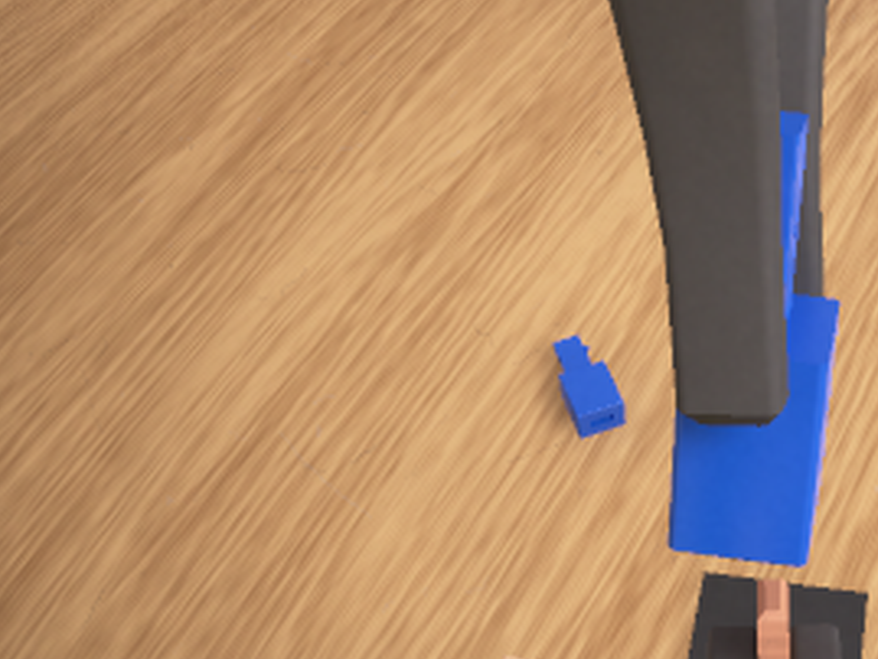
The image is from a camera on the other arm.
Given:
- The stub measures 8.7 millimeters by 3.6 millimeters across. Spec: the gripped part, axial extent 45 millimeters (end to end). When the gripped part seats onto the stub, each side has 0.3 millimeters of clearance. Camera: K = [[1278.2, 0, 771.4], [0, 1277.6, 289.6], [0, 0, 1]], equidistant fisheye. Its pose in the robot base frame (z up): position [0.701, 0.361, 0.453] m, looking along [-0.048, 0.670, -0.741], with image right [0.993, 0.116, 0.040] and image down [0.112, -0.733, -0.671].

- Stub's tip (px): [772, 594]
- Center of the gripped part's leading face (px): [747, 515]
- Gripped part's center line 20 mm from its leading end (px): [761, 350]
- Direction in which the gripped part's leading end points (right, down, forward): [-0.08, 0.94, 0.32]
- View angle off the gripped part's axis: 61°
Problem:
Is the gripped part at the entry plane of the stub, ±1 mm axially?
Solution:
No
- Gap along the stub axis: 10.6 mm
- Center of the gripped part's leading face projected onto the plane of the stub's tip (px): [749, 595]
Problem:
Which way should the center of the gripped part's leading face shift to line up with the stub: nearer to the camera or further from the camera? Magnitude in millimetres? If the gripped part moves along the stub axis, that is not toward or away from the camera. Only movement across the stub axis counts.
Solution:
0.0 mm
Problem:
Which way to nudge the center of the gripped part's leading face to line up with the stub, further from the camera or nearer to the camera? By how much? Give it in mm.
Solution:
0.0 mm
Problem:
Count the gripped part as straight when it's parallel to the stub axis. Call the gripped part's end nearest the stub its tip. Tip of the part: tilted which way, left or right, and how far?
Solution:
6° to the left
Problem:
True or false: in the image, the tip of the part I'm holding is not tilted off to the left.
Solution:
False
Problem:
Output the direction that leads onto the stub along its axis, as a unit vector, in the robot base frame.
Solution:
[0.11, -0.47, -0.87]
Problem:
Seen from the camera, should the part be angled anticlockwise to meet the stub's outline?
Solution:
Yes
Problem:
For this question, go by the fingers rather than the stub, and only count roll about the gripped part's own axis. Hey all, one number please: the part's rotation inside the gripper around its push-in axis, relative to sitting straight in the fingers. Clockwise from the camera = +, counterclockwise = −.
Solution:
-3°
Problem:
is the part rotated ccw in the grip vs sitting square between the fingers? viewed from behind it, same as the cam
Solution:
yes
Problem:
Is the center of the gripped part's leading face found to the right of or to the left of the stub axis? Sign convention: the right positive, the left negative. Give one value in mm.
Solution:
-2.6
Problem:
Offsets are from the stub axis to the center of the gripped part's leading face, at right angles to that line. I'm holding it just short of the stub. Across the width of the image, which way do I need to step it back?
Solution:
To the right.
